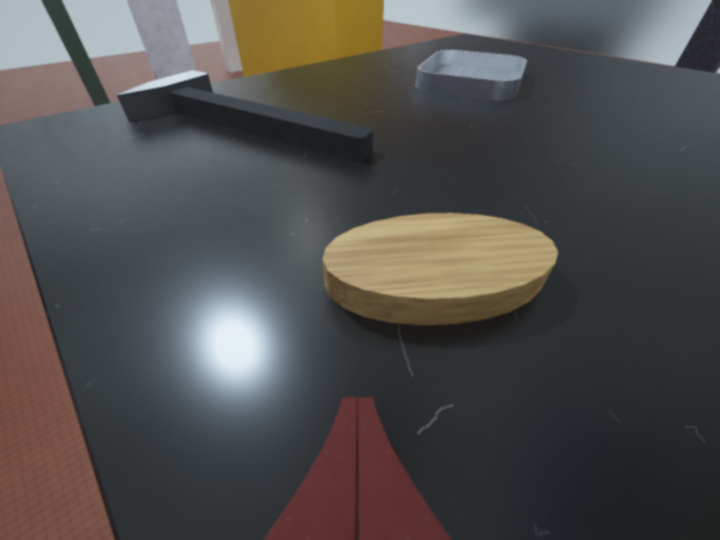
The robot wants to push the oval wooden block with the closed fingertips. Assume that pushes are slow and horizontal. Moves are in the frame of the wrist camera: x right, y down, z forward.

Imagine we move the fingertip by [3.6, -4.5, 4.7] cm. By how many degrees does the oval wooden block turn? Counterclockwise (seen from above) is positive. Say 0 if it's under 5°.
0
